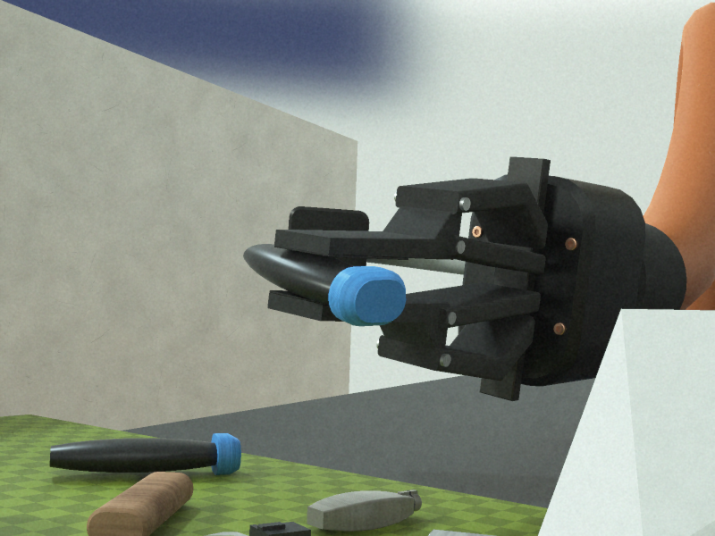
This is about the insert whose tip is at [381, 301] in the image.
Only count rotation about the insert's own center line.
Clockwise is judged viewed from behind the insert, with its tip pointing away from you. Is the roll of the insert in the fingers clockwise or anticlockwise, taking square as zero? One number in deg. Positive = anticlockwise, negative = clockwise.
-4
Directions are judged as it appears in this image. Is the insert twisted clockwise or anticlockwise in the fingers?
Anticlockwise
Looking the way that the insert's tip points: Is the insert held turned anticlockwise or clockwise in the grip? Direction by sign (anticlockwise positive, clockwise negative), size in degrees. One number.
-4
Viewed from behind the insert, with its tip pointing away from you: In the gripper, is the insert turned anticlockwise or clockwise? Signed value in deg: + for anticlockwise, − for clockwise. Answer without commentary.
-4
